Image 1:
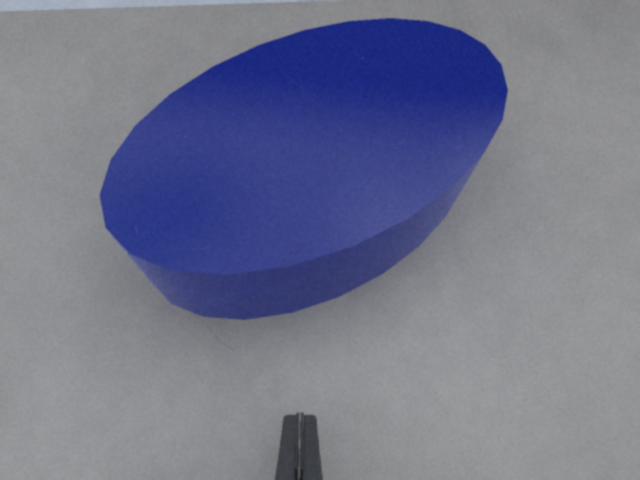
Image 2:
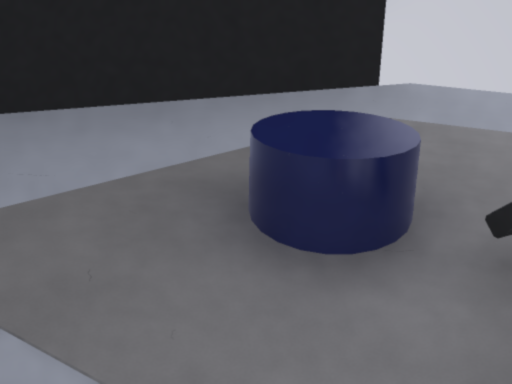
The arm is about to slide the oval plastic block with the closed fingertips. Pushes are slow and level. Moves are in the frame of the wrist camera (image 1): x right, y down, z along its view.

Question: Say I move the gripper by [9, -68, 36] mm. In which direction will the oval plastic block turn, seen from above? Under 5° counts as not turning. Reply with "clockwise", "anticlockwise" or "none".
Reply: none

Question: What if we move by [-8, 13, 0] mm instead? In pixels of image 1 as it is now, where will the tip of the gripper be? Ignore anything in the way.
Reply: [272, 468]
